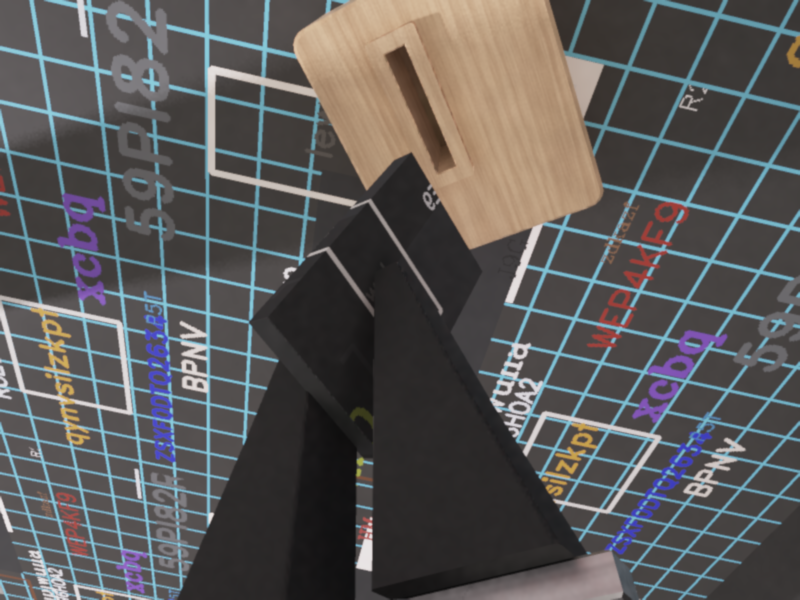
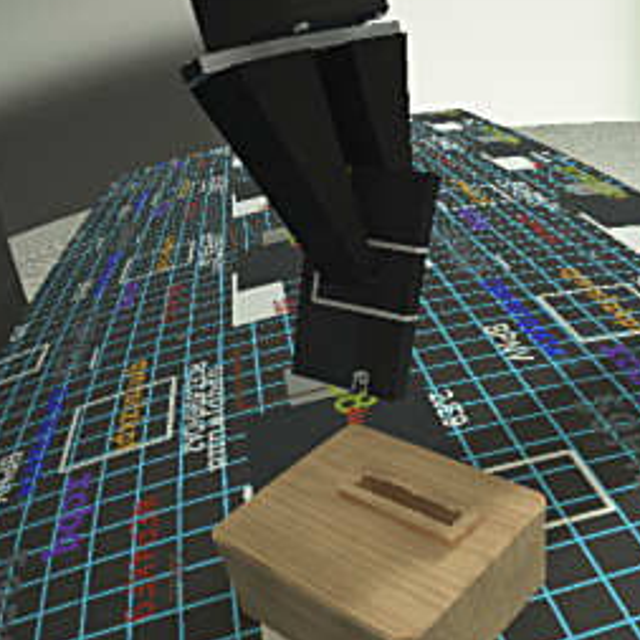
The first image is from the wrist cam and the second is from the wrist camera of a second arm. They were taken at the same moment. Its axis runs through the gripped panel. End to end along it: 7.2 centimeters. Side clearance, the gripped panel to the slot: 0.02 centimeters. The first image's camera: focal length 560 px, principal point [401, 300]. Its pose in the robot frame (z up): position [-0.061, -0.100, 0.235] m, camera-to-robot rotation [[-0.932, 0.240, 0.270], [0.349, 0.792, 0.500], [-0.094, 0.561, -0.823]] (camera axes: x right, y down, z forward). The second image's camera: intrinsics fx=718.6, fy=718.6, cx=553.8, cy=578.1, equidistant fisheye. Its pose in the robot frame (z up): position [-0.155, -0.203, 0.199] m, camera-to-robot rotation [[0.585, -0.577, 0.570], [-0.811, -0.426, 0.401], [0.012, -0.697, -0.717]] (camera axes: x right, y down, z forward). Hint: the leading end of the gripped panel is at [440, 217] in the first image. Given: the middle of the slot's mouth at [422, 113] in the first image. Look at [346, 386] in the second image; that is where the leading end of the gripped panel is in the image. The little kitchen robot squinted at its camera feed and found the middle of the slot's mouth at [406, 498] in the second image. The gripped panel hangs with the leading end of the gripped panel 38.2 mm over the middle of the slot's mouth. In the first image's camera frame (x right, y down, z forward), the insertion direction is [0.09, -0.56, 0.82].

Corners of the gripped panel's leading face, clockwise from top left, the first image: [394, 159], [412, 151], [482, 271], [465, 275]
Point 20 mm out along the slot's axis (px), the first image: [418, 132]
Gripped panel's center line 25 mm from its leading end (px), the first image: [406, 266]
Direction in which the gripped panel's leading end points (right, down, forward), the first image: [0.41, -0.63, 0.66]
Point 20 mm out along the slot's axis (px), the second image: [399, 450]
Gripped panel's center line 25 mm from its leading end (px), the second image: [355, 311]
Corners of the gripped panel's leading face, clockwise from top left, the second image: [291, 374], [303, 371], [405, 399], [393, 403]
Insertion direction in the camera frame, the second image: [-0.01, 0.70, 0.72]
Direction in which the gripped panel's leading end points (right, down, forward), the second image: [-0.20, 0.87, 0.46]
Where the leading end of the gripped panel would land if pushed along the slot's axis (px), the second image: [363, 477]
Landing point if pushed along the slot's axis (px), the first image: [444, 170]

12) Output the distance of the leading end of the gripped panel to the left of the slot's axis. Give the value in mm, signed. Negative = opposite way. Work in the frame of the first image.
-10.3

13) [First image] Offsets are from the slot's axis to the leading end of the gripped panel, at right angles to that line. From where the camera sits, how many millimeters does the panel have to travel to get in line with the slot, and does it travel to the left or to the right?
10.3 mm, to the left

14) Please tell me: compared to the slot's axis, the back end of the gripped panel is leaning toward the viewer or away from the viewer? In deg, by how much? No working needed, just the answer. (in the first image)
10.9 deg away

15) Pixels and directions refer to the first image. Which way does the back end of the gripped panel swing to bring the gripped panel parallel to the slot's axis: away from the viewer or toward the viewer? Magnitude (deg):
10.9 deg toward

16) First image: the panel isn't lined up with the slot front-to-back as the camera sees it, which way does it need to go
forward, toward the camera

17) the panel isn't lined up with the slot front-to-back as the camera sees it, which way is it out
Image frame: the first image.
back, away from the camera

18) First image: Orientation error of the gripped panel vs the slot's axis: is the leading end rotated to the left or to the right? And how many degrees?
17.7 deg right

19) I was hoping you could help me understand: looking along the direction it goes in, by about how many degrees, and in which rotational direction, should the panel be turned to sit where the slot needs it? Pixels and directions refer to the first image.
7.0° clockwise

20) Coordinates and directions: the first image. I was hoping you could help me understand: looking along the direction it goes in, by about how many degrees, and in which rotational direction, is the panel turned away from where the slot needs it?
7.0° counterclockwise
